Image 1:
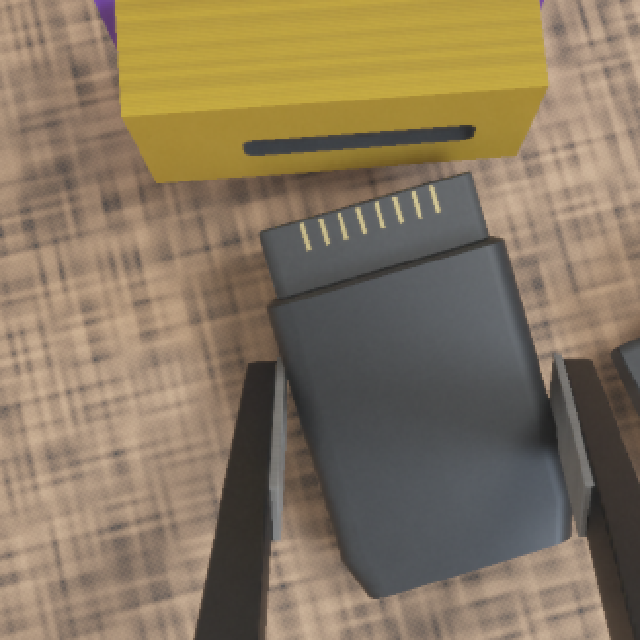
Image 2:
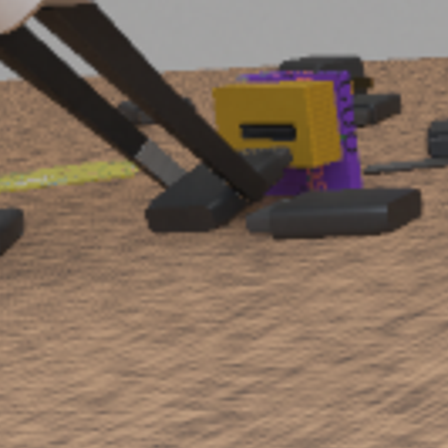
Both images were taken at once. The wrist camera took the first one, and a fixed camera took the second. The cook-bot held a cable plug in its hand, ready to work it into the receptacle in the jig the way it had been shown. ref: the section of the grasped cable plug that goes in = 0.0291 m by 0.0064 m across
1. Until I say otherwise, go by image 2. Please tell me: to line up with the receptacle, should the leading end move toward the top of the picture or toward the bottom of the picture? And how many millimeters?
Up, 7.9 mm

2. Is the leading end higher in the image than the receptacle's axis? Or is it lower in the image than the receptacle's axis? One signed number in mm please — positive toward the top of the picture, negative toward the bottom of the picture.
-7.9

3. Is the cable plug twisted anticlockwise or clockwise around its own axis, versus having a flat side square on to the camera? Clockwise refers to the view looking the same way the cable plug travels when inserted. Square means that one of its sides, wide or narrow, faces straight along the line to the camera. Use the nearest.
Clockwise

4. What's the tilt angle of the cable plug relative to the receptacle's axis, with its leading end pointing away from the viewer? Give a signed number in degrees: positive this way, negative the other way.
+9

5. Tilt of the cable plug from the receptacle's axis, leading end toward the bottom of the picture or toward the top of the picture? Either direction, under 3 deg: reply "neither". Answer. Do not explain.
Up

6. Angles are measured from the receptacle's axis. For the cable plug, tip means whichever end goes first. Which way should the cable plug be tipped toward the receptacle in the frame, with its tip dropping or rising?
dropping
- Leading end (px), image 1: (364, 201)
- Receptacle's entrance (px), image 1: (359, 140)
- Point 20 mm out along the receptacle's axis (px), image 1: (373, 296)
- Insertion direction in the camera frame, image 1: [-0.09, -0.98, 0.17]
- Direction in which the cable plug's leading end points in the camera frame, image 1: [-0.28, -0.96, -0.10]
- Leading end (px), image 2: (259, 156)
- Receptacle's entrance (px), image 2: (267, 131)
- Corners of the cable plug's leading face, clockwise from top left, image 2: (223, 150), (289, 145), (294, 162), (229, 166)
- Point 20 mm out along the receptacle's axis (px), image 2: (226, 141)
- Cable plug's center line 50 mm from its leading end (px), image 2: (180, 219)
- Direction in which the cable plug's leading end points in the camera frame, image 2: [0.41, -0.40, 0.82]
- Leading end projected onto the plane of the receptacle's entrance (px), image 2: (270, 153)
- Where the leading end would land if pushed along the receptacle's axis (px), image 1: (360, 158)

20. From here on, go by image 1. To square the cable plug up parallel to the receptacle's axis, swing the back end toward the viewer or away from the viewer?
Toward

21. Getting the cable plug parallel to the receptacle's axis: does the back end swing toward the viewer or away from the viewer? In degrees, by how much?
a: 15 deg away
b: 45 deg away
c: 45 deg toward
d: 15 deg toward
d
